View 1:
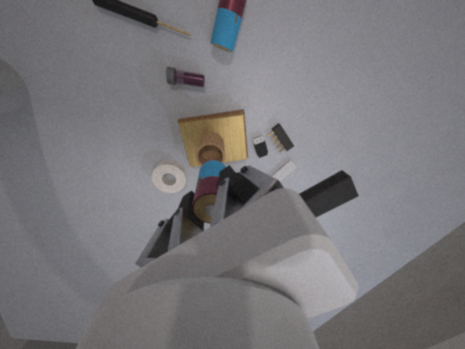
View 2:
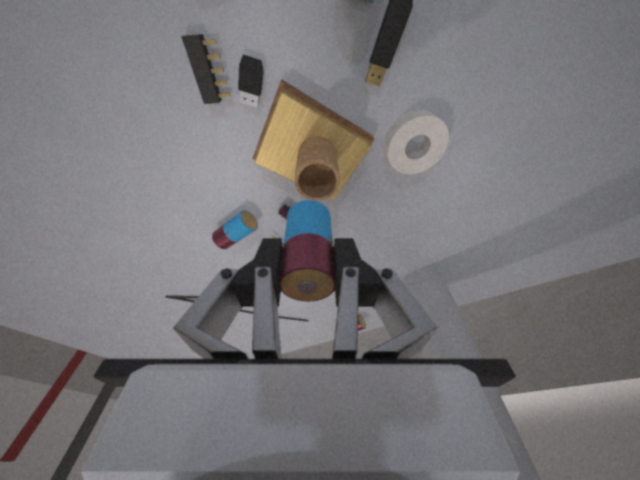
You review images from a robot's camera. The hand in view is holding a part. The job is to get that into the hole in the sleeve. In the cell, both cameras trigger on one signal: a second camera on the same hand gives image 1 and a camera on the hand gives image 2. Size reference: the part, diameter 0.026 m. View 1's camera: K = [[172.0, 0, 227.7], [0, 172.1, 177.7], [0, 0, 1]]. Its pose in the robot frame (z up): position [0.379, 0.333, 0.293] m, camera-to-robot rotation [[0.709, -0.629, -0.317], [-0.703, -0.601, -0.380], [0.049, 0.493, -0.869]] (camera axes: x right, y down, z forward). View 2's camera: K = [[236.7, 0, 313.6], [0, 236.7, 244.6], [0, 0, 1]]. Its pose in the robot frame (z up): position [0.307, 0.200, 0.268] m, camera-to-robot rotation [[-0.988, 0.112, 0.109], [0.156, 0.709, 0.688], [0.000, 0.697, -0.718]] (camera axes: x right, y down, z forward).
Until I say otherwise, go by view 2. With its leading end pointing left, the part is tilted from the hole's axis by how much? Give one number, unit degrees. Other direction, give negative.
0
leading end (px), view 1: [213, 173]
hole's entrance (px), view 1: [210, 156]
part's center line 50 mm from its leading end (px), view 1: [211, 209]
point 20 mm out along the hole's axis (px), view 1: [209, 164]
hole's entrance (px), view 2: [317, 181]
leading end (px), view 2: [309, 217]
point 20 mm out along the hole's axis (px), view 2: [317, 196]
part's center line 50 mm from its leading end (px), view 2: [307, 286]
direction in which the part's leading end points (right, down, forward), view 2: [0.00, -0.70, 0.72]
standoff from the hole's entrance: 45 mm
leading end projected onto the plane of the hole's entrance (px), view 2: [310, 180]
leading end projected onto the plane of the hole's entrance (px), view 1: [214, 154]
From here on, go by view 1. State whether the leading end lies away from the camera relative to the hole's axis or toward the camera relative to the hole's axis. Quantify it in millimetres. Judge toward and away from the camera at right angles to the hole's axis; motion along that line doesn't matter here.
toward, 3 mm
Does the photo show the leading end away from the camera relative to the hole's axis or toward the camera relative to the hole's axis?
toward
